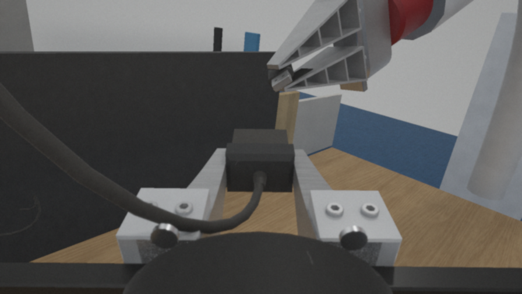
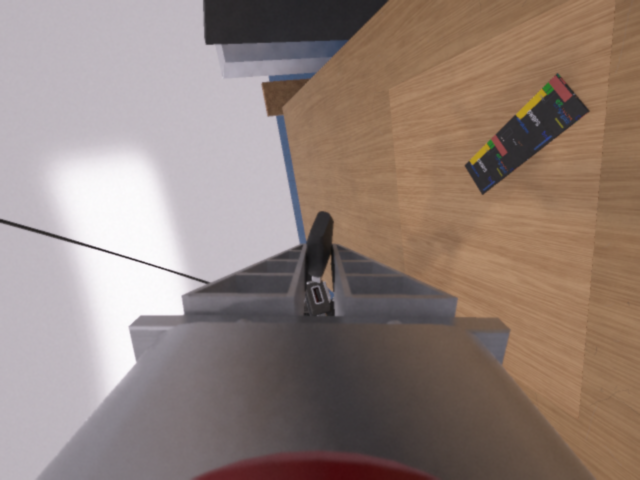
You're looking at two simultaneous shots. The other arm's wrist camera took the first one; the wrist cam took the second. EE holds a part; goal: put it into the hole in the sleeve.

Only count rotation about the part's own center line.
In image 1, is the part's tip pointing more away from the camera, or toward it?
toward
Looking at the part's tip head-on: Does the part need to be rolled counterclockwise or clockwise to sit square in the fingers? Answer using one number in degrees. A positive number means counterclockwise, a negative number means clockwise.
-18.8
